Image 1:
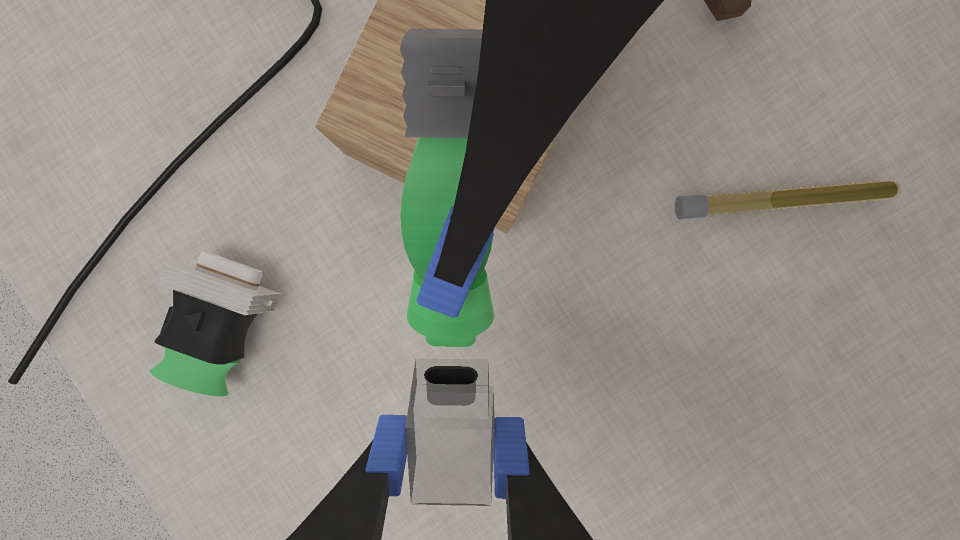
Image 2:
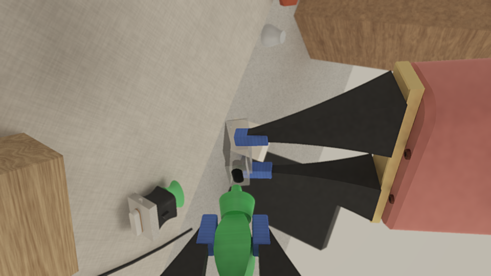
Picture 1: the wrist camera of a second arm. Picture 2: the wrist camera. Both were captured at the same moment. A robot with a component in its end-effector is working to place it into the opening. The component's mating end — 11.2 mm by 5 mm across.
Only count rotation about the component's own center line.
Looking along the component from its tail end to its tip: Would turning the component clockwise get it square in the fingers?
Yes

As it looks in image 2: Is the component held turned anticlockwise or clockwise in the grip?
Anticlockwise

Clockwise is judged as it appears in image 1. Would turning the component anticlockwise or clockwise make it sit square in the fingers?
Clockwise

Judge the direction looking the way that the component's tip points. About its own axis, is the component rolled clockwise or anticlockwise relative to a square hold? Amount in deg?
Anticlockwise, 7.8°
